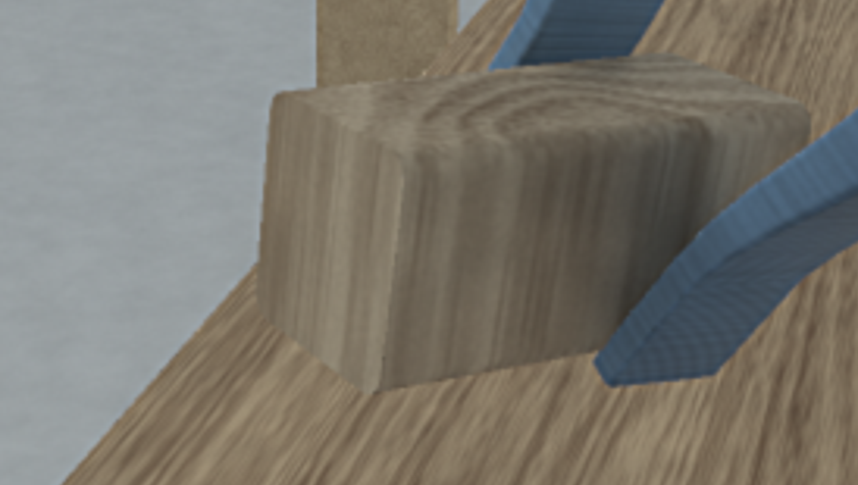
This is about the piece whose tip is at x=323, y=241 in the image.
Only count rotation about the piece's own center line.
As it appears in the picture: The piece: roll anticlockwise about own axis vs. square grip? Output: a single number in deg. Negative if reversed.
28
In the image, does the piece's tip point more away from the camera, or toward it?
toward
